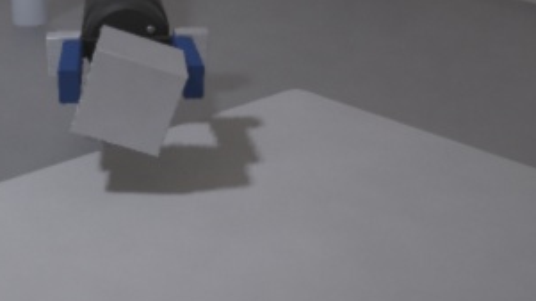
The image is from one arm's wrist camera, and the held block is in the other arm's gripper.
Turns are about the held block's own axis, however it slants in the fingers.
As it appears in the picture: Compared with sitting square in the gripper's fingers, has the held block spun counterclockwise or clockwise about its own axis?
clockwise
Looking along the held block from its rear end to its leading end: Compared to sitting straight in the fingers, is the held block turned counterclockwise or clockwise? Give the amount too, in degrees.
19 deg counterclockwise
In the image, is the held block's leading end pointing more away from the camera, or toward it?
toward
